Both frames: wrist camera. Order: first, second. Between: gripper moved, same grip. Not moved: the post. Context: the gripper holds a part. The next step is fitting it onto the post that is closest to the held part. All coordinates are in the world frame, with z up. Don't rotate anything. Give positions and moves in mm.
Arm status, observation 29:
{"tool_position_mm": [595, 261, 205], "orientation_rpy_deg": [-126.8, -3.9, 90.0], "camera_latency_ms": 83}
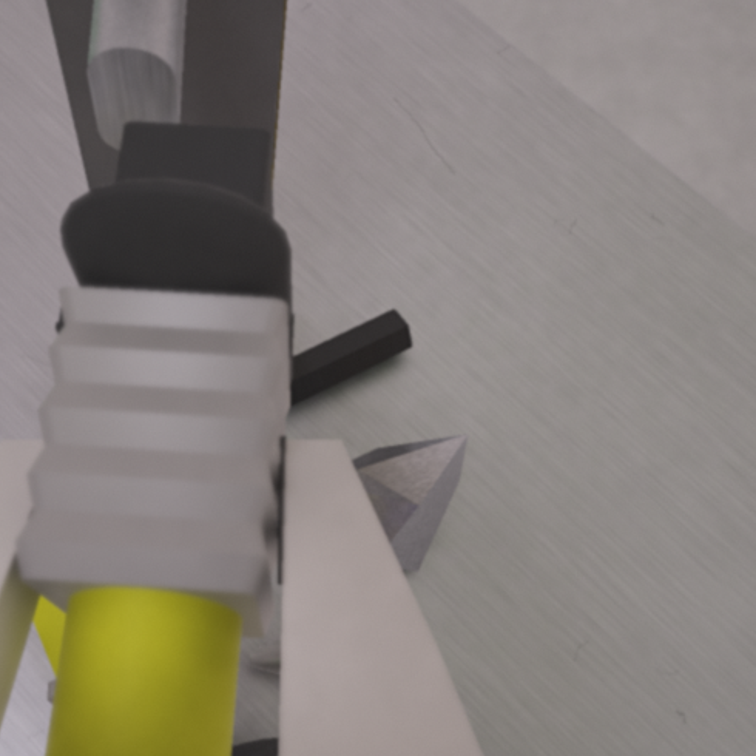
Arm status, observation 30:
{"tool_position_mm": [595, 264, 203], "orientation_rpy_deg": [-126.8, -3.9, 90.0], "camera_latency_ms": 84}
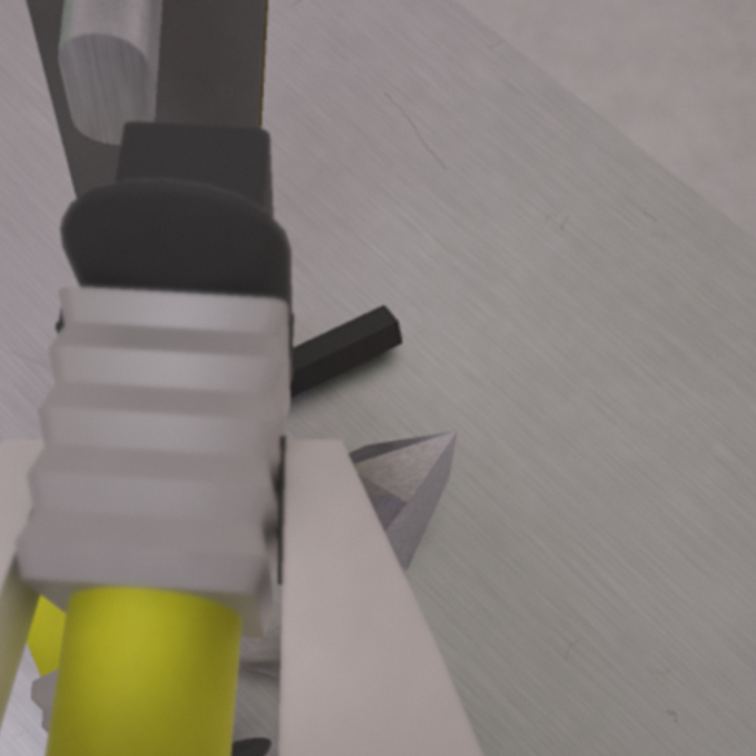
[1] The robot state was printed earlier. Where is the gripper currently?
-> [595, 264, 203]
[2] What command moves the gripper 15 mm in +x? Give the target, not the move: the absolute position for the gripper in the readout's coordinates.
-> [610, 264, 203]
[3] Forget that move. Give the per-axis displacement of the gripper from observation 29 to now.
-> [0, 3, -2]
